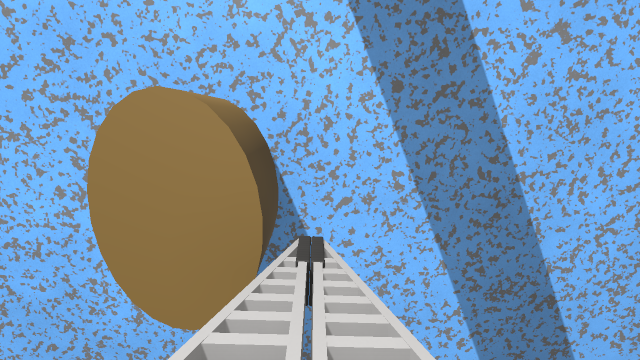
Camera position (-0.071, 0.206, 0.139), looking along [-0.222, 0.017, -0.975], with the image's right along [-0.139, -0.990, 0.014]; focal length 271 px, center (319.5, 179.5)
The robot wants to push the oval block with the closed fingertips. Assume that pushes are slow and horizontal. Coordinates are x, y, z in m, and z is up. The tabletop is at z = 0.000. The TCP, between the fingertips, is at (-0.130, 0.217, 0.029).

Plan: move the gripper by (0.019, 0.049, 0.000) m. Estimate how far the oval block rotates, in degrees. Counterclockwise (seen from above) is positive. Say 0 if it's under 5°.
-14
